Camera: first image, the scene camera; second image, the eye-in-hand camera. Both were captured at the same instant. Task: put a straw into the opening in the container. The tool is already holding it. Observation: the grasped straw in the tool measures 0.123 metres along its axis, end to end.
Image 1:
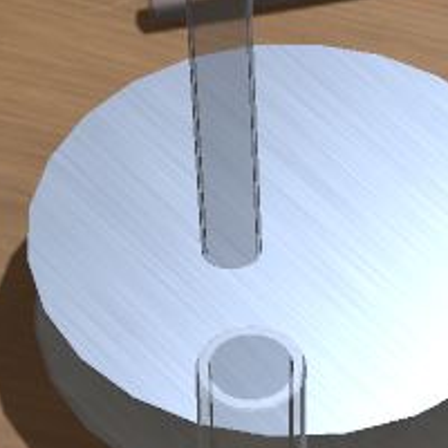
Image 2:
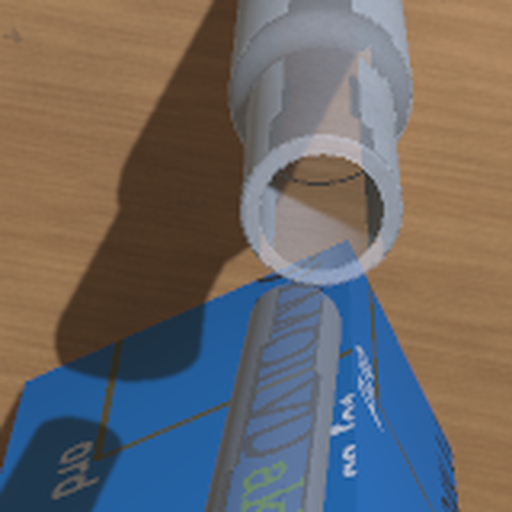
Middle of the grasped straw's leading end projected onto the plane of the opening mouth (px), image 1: [234, 369]
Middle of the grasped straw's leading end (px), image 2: [295, 327]
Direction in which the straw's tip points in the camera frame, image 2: [0.15, -0.35, 0.93]
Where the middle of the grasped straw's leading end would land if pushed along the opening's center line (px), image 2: [297, 220]
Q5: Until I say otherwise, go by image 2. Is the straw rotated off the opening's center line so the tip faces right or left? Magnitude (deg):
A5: Right, 2 deg
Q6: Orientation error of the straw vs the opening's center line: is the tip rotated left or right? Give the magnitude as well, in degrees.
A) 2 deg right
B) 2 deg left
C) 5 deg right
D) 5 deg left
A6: A
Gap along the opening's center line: 27.6 mm
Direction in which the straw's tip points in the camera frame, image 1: [-0.06, 0.74, 0.67]
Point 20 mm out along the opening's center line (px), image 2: [321, 287]
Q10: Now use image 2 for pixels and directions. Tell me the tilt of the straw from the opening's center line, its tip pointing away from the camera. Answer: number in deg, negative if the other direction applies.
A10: 7
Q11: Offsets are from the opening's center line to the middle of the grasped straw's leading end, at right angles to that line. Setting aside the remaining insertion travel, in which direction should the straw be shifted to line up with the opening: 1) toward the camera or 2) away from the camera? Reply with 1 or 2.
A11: 1
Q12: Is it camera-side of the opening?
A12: No.
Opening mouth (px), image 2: [321, 213]
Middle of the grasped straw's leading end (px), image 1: [231, 249]
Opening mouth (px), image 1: [251, 366]
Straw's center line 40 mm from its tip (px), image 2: [268, 482]
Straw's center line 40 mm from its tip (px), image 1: [219, 25]
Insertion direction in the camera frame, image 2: [0.10, -0.45, 0.89]
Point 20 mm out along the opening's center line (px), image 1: [250, 281]
